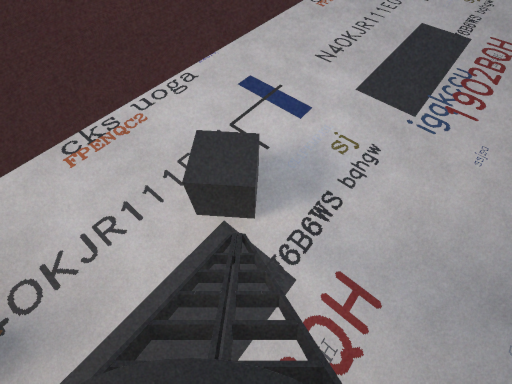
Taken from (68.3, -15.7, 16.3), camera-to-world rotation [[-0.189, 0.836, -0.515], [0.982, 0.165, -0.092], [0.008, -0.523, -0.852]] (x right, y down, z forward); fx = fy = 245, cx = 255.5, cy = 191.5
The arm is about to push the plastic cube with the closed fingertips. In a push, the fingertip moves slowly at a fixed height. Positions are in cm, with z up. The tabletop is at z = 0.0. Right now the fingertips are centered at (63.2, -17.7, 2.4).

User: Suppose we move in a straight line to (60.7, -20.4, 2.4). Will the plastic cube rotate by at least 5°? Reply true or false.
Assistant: true

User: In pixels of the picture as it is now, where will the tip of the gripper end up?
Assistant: (206, 193)

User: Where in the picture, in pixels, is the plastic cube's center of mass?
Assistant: (226, 176)
